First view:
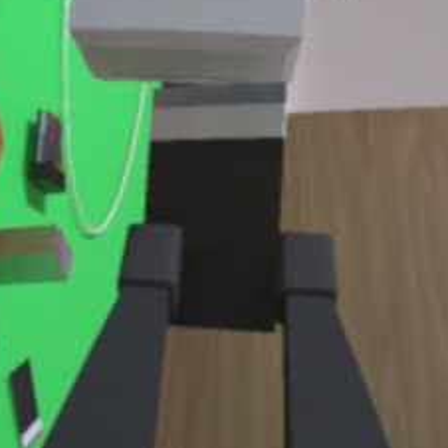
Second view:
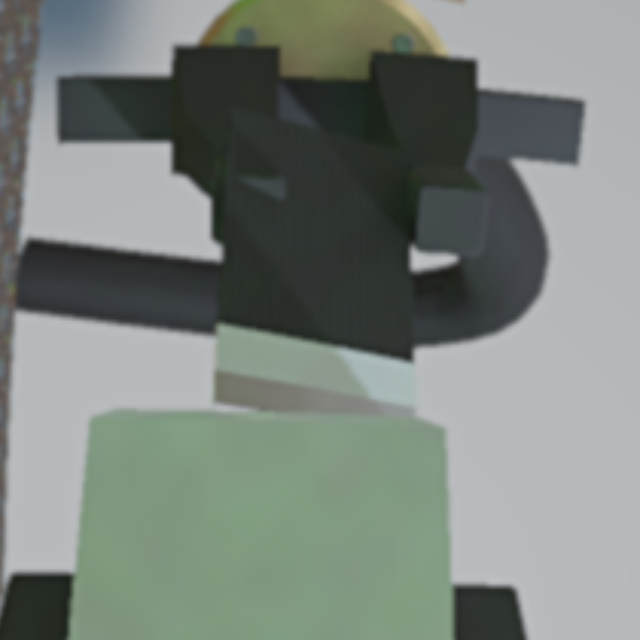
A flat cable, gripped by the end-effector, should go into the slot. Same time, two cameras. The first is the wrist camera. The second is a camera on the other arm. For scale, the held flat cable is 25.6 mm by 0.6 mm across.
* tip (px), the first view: (218, 84)
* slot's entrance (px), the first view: (183, 78)
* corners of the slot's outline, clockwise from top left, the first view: (110, 74), (256, 80), (256, 83), (112, 77)
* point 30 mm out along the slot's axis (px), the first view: (171, 238)
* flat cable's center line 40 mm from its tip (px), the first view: (204, 308)
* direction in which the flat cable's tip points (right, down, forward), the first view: [0.05, -1.00, 0.01]
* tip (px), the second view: (317, 420)
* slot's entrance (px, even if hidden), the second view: (261, 422)
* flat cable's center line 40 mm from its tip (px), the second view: (320, 150)
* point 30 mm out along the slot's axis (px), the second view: (269, 216)
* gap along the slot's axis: 2 mm
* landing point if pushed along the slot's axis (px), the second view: (317, 435)
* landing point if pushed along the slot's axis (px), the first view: (218, 74)
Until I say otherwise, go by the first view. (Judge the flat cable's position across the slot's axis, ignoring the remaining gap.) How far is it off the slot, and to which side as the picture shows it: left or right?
6 mm to the right
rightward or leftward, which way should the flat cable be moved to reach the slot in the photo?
leftward
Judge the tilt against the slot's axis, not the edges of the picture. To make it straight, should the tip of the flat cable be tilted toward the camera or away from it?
The tip should be tilted 4° away from the camera.
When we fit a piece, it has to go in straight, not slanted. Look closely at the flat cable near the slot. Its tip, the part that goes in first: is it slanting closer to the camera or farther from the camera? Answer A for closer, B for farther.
A
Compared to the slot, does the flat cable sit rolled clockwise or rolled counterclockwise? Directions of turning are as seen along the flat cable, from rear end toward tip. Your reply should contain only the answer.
counterclockwise
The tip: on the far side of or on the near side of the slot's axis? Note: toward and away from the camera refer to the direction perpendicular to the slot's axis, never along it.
near side
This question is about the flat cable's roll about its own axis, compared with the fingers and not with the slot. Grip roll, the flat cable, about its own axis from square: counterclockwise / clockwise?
counterclockwise
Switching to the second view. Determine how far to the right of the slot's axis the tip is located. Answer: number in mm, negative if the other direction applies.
6
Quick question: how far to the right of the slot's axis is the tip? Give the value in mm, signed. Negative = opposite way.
6
